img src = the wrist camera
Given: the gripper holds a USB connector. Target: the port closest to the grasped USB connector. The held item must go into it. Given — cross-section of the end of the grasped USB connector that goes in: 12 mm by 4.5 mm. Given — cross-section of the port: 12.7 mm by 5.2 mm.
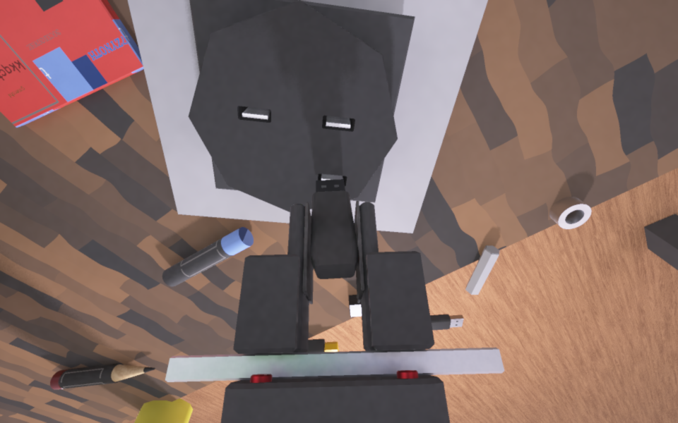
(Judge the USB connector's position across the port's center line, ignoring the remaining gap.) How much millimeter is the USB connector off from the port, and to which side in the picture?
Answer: 1.0 mm to the left

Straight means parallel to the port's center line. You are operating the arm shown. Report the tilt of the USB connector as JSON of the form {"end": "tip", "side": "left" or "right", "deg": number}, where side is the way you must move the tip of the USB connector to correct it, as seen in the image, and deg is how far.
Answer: {"end": "tip", "side": "right", "deg": 3}

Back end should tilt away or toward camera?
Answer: toward

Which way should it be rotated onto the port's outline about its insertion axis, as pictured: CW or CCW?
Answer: CW

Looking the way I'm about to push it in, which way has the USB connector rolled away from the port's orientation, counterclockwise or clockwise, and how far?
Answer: Counterclockwise, 8°.

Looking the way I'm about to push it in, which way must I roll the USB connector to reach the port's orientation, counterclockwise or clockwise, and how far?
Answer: Clockwise, 8°.
